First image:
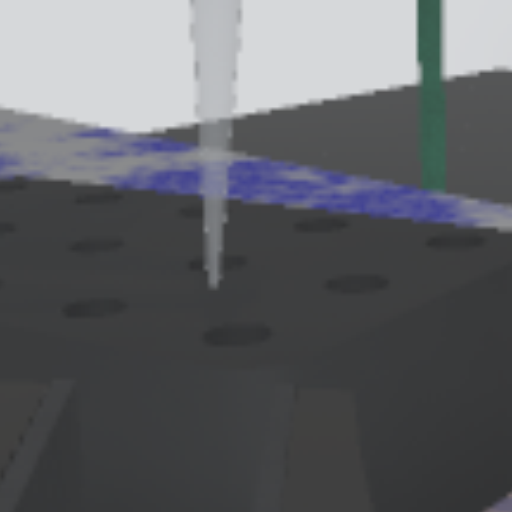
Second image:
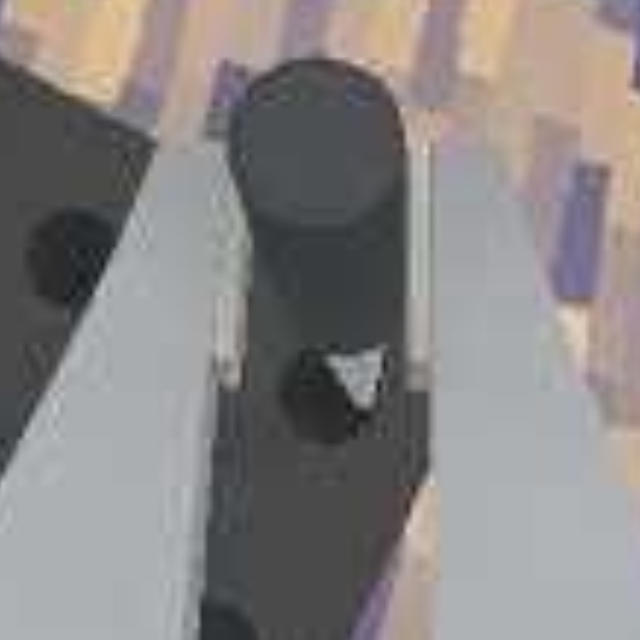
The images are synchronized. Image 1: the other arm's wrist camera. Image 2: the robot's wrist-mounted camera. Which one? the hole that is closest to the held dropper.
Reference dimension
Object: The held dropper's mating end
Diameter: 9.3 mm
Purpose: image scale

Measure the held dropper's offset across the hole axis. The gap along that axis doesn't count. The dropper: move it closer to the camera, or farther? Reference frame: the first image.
Farther

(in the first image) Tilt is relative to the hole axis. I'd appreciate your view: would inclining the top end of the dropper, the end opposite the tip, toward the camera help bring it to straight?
Yes

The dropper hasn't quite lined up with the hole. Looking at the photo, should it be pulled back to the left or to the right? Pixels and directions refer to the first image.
It should be pulled back to the right.

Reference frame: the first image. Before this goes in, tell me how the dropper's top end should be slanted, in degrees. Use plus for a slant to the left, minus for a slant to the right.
+6°

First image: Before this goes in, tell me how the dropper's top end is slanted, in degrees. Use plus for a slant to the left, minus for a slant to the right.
-6°

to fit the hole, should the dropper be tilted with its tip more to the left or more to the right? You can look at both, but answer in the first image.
right
